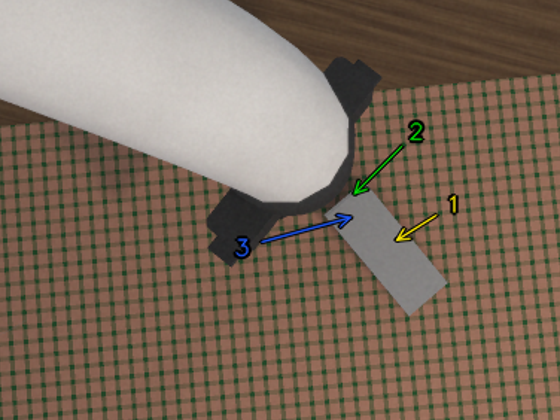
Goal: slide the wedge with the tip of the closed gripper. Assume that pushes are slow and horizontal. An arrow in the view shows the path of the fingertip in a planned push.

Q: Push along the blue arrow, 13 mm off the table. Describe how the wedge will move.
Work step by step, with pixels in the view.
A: The push goes from (261, 242) to (350, 217).
In the view, it goes mostly right.
The center of mass is at (375, 236).
The push's line passes above the center of mass.
Pushing right, above the center of mass, turns it clockwise.
Answer: It slides, and turns clockwise by about 25° (seen from above).
